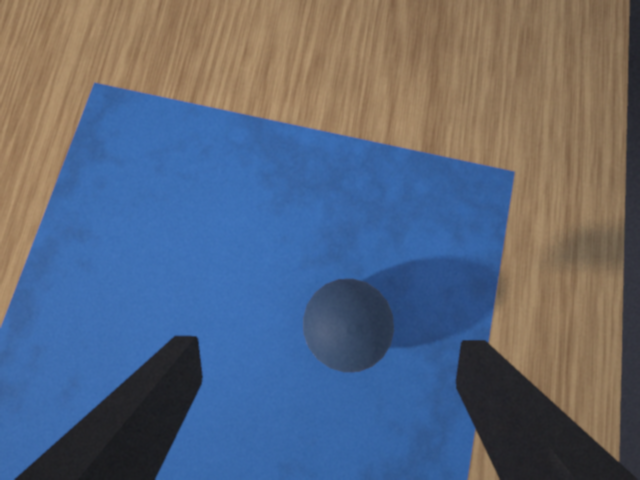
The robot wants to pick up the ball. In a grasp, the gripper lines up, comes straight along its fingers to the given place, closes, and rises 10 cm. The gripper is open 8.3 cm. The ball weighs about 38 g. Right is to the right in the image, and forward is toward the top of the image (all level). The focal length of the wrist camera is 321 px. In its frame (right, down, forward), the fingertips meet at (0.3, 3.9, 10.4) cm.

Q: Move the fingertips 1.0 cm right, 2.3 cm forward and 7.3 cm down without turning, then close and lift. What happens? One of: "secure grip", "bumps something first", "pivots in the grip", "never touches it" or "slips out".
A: secure grip
